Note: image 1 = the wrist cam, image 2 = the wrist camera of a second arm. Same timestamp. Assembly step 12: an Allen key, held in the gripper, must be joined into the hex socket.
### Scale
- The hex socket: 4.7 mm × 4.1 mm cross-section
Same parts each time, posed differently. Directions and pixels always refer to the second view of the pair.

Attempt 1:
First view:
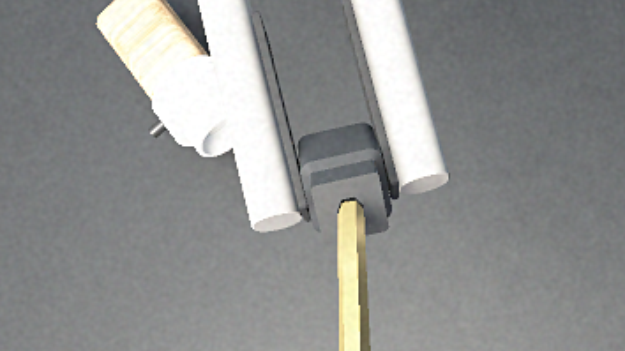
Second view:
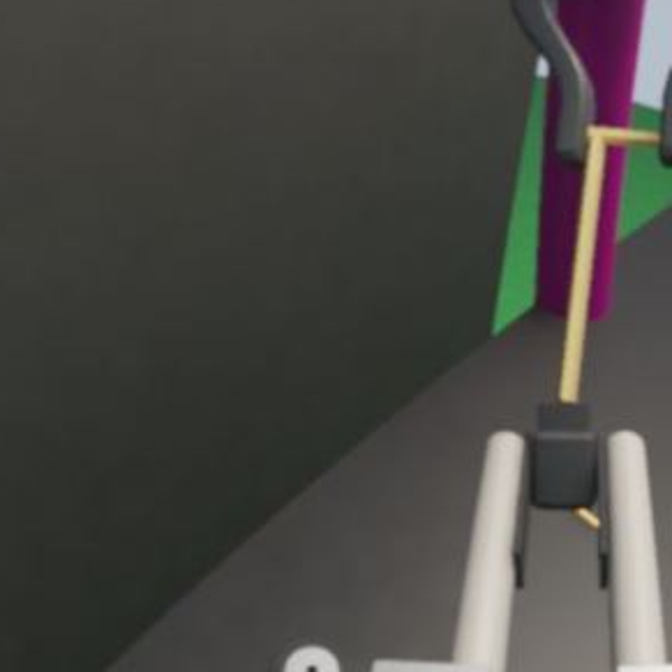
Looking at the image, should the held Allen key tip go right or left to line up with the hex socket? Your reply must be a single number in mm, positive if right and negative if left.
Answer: 0.0
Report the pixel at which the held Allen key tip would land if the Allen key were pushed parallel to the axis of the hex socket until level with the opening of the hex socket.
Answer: [565, 405]

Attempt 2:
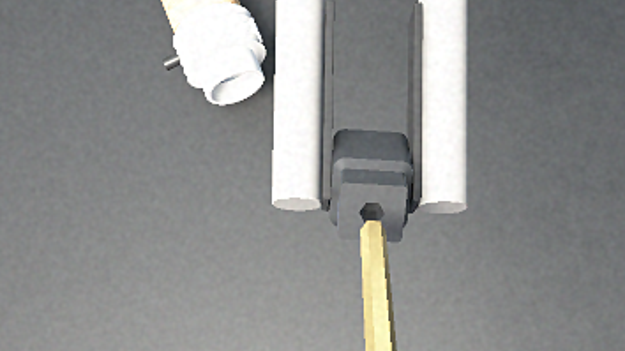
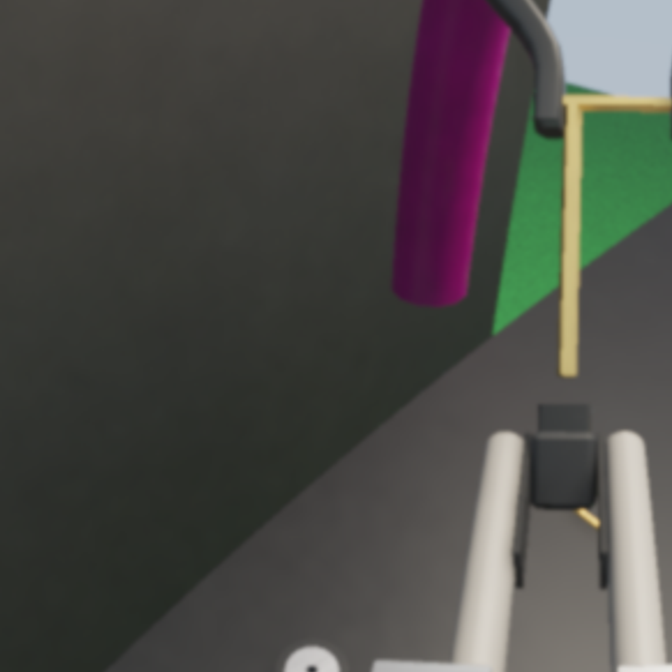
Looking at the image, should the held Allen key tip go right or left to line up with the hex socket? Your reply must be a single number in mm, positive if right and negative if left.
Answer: 0.0
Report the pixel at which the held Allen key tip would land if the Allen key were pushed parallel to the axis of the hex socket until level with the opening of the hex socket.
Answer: [565, 405]

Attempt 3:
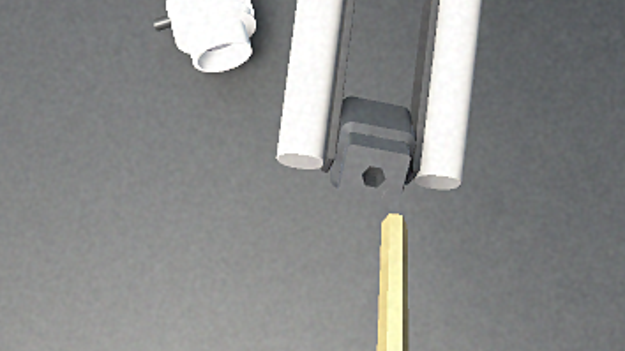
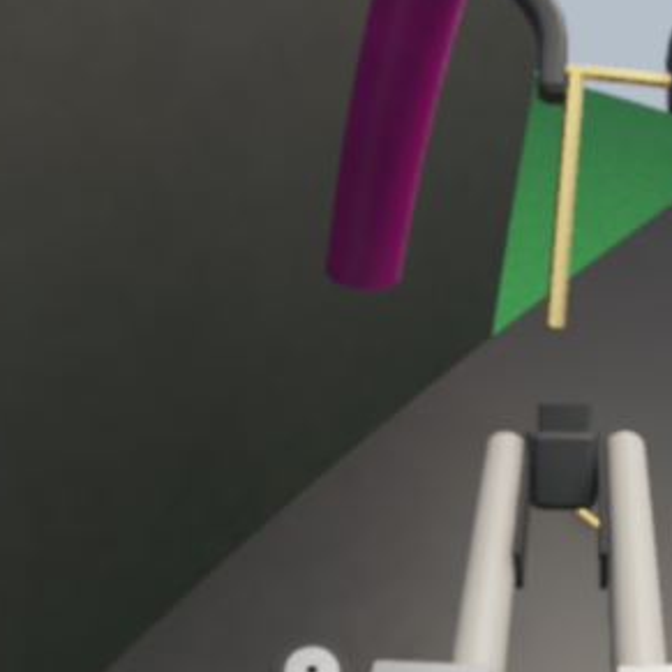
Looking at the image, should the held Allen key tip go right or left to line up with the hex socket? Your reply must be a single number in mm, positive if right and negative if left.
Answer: 3.2
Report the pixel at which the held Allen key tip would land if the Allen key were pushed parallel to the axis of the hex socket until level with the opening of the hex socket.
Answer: [552, 405]

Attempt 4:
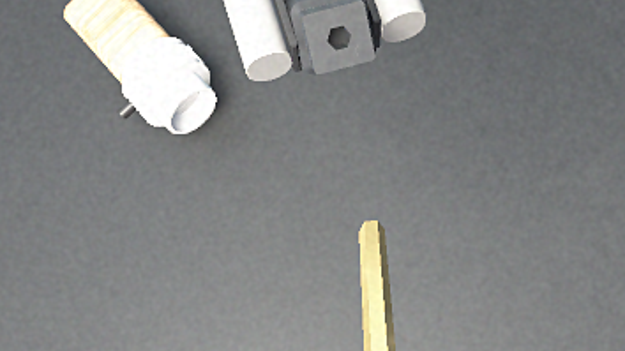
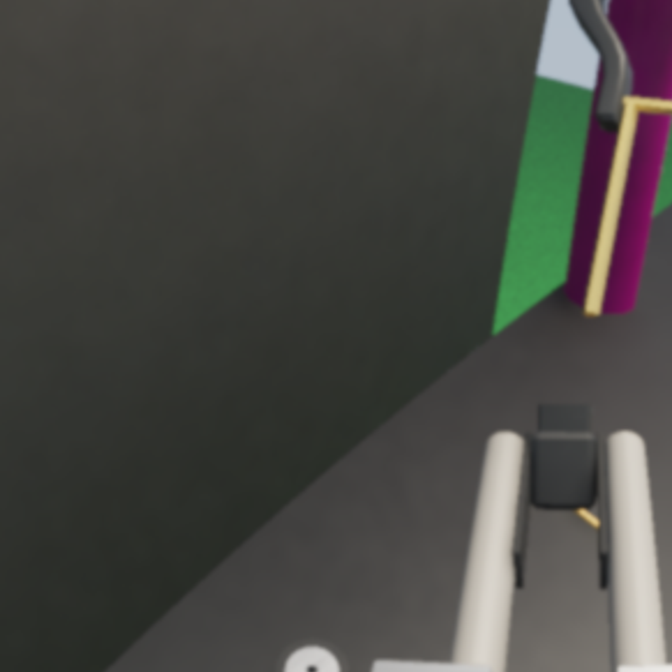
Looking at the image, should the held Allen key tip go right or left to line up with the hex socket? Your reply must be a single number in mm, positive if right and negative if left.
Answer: -5.8
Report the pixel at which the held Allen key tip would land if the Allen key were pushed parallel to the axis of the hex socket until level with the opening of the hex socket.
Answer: [588, 413]
